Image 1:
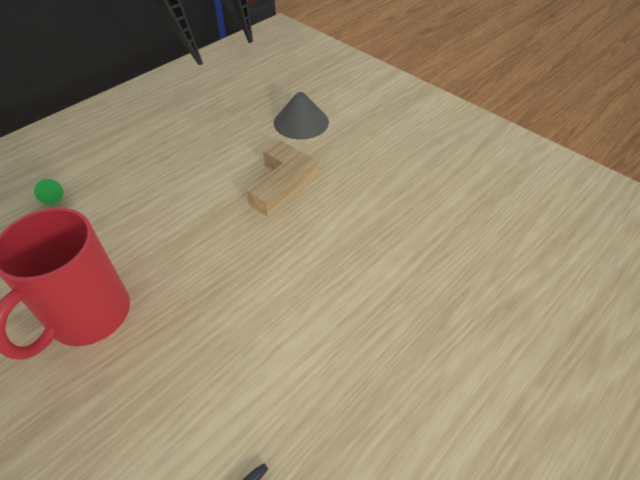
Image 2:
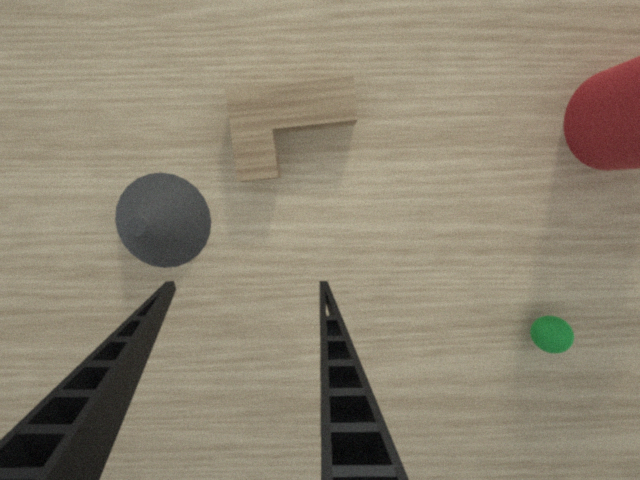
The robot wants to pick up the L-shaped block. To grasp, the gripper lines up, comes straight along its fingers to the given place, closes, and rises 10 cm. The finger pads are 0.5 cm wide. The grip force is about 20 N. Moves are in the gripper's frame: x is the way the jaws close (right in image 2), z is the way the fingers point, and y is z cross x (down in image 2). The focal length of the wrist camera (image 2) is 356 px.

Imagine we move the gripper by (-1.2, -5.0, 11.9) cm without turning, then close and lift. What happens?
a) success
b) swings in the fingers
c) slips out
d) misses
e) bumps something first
d

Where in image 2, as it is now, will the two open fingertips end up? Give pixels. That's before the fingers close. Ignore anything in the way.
(202, 96) and (299, 96)

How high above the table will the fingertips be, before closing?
3.2 cm

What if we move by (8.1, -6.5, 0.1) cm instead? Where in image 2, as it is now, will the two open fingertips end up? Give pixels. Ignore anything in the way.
(386, 127) and (573, 128)

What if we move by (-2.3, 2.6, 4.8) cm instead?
(172, 265) and (278, 265)

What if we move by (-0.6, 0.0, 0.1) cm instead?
(162, 283) and (306, 282)

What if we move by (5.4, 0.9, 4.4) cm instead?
(308, 243) and (419, 243)

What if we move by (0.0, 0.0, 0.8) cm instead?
(181, 272) and (319, 272)

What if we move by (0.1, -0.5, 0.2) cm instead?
(175, 273) and (320, 273)

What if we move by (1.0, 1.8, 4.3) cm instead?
(226, 258) and (336, 258)

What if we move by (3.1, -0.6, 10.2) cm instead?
(273, 175) and (365, 175)
